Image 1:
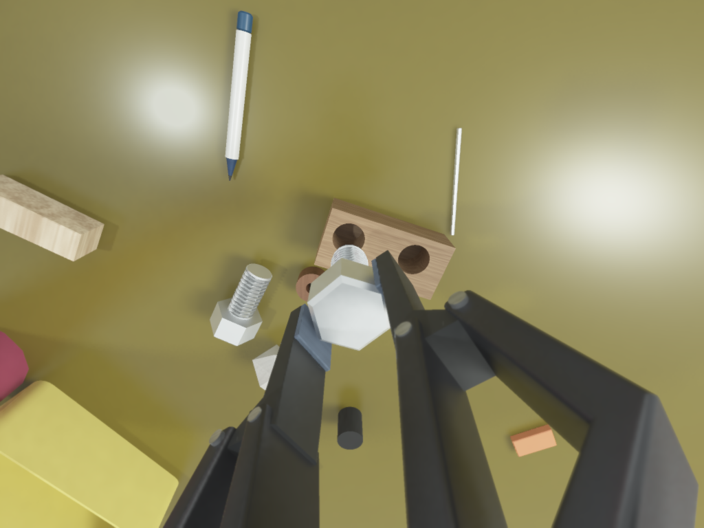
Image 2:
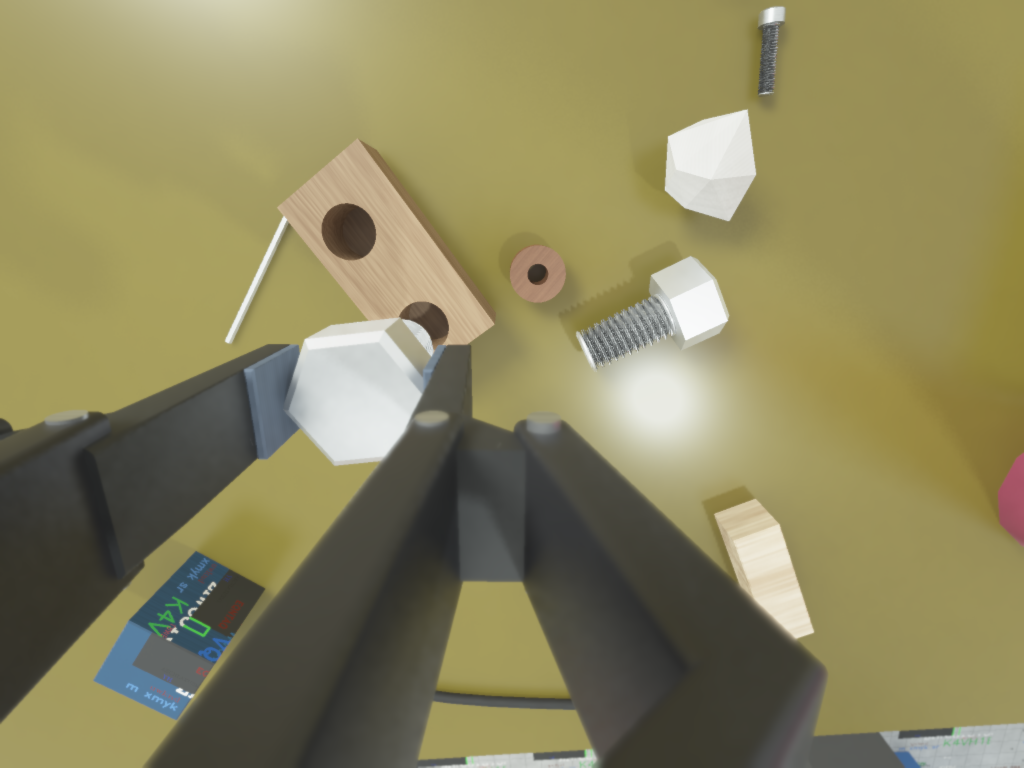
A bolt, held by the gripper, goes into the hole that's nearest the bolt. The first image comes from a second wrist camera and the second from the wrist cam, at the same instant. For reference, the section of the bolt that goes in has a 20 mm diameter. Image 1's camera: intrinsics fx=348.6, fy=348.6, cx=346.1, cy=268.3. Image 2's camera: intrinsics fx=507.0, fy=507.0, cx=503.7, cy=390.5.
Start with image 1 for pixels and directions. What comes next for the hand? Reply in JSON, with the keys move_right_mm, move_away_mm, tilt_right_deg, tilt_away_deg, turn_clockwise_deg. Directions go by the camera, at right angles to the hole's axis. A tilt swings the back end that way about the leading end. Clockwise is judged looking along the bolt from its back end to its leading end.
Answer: {"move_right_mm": -0.2, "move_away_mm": 0.2, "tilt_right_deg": 0, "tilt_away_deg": 0, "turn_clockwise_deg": 0}
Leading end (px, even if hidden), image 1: x=349, y=261
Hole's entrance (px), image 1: x=348, y=239
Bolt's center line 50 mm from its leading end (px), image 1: x=350, y=307
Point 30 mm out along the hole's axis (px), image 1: x=348, y=256
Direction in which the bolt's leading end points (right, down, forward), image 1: [0.00, -0.41, 0.91]
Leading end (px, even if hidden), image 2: x=404, y=347
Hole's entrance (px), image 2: x=423, y=327
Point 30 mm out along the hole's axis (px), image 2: x=409, y=343
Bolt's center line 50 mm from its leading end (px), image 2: x=364, y=393
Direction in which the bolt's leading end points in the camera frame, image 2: [0.01, -0.30, 0.95]
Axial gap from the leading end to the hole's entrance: 37.4 mm
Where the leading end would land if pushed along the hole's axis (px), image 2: x=422, y=327
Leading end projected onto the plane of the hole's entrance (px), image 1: x=349, y=238
